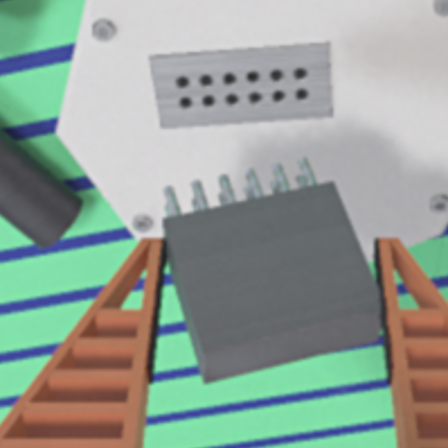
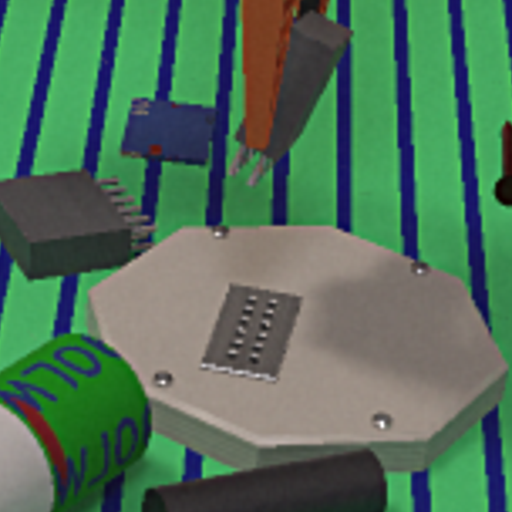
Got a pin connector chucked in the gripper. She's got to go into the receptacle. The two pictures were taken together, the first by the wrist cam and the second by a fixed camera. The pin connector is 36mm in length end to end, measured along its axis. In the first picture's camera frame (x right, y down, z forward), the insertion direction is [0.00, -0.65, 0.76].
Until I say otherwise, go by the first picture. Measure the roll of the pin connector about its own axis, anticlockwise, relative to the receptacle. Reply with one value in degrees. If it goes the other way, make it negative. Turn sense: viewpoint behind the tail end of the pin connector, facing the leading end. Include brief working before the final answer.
Across its leading end, its midline runs from (168, 197) to (301, 169)
Matched to the receptacle, that would run from (169, 201) to (301, 165)
So it's rolled about 5° clockwise
Answer: -5
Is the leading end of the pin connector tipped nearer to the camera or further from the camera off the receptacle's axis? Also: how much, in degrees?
nearer, 17°
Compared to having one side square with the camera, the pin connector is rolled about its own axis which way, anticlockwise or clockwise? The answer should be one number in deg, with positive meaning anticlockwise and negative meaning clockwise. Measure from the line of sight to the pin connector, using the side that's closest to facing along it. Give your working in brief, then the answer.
Across its leading end, its midline runs from (168, 197) to (301, 169)
Square to the camera, that would run from (171, 206) to (301, 159)
So it's rolled about 13° clockwise
Answer: -13
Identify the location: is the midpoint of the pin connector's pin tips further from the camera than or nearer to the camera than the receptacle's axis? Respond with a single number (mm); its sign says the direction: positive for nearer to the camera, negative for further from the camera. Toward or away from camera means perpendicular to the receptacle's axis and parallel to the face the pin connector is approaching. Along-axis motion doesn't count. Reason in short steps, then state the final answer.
The first picture: leading end at (236, 183), receptacle at (242, 89)
The second picture: leading end at (250, 169), receptacle at (252, 329)
Let g be the gap along the axis, d the offset away from the first picture's camera, and s the offset to the right in the first picture
s ≈ -0.5 mm
In the first picture it looks 17.0 mm out along the axis: 0.51 g + 0.86 d = 17.0
In the second picture it looks 35.8 mm out along the axis: 0.85 g - 0.13 d + 0.51 s = 35.8
Solving: g = 41.7 mm, d = -4.9 mm
Answer: 4.9
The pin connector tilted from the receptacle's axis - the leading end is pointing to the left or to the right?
left
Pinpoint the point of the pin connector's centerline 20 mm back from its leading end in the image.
(267, 271)
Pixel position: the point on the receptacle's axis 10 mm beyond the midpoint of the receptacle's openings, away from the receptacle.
(241, 114)
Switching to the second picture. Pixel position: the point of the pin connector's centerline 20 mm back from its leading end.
(291, 91)
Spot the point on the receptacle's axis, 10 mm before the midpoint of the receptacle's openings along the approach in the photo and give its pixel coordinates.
(257, 293)
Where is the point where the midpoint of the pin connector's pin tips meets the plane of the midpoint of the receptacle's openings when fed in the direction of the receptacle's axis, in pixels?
(231, 325)
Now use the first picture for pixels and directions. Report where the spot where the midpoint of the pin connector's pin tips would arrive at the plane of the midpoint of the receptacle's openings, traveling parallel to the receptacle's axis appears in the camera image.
(240, 67)
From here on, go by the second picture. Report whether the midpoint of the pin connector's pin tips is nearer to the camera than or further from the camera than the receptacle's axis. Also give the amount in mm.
further, 0.7 mm
